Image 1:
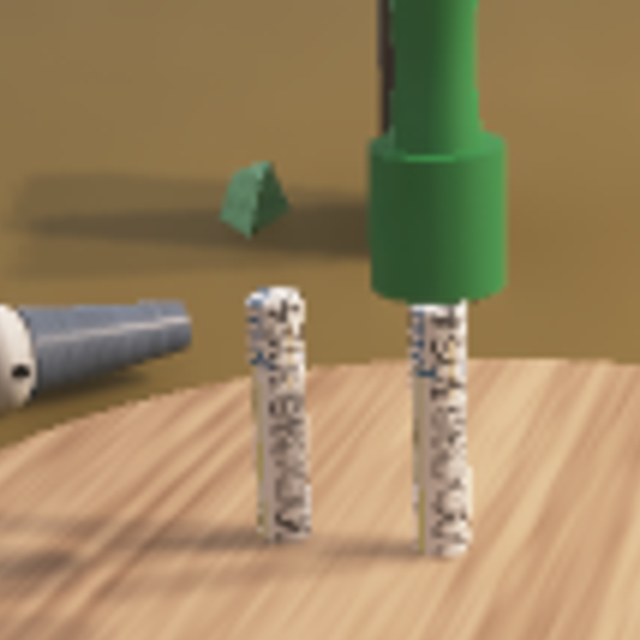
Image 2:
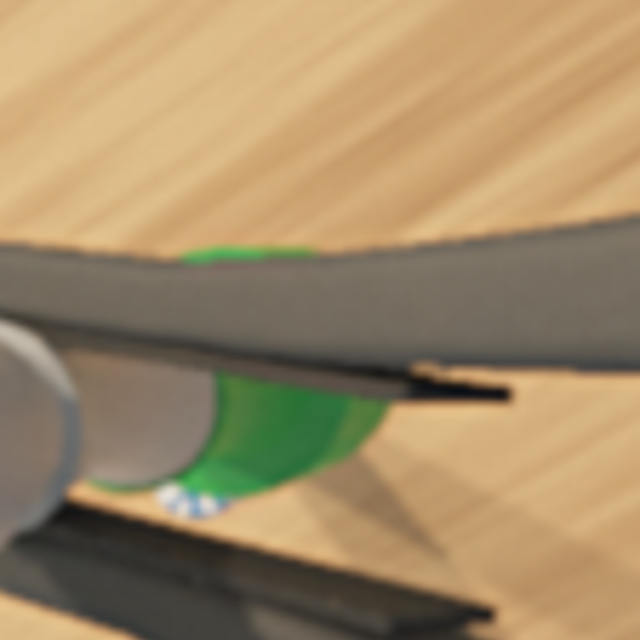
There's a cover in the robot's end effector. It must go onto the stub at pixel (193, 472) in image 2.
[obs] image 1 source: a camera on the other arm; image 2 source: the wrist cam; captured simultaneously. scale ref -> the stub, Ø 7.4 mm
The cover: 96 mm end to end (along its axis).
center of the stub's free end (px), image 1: [437, 303]
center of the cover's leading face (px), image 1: [438, 285]
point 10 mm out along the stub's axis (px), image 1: [435, 229]
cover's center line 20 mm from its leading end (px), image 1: [435, 127]
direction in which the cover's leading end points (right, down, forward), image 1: [0.05, 0.93, 0.37]
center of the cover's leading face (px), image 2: [285, 359]
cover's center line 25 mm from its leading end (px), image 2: [194, 379]
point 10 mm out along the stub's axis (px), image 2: [157, 487]
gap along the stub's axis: 6.3 mm
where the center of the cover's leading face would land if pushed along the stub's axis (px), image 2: [304, 354]
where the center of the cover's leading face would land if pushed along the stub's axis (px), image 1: [438, 333]
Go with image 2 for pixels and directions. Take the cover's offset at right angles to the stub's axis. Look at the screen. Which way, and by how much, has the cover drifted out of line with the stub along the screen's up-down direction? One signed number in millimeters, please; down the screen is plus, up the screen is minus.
-9.5 mm
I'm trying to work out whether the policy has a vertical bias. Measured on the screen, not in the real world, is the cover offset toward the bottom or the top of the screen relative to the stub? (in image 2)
Top
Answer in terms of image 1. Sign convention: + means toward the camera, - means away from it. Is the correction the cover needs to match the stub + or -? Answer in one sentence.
The correction is -.
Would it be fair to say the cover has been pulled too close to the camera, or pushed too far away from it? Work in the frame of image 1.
pulled
